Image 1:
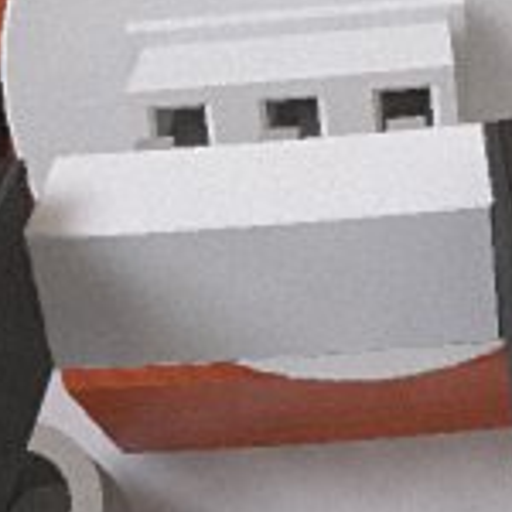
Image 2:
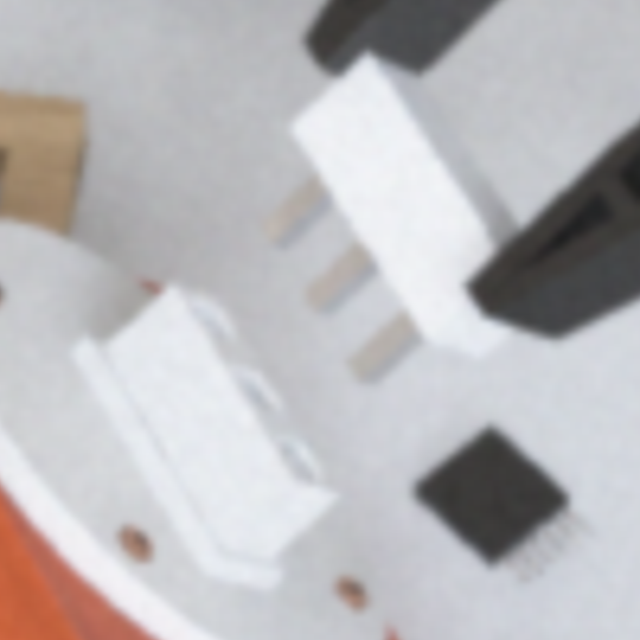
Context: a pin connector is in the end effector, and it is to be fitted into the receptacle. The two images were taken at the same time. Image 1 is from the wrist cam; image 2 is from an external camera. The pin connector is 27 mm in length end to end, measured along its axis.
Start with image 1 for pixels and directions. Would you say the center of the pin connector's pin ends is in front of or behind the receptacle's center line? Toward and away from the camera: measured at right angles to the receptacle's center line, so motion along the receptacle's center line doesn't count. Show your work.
Image 1: leading end at [281, 145], receptacle at [293, 125]
Image 2: leading end at [315, 305], receptacle at [256, 387]
Let g be the gap along the axis, d the offset away from image 1's camera, and s the offset to the right in image 1
s ≈ -1.0 mm
In image 1 it looks 2.0 mm out along the axis: 0.4 g + 0.92 d + 0.01 s = 2.0
In image 2 it looks 13.0 mm out along the axis: 0.94 g + 0.25 d + 0.24 s = 13.0
Solving: g = 15.3 mm, d = -4.5 mm
Answer: in front
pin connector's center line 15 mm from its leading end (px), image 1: [272, 220]
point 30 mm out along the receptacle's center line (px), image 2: [413, 238]
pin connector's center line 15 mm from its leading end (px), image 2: [397, 230]
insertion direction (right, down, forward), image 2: [-0.69, 0.66, 0.31]
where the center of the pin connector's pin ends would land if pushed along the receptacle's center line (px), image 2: [235, 381]
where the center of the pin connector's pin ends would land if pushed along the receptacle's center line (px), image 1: [289, 85]
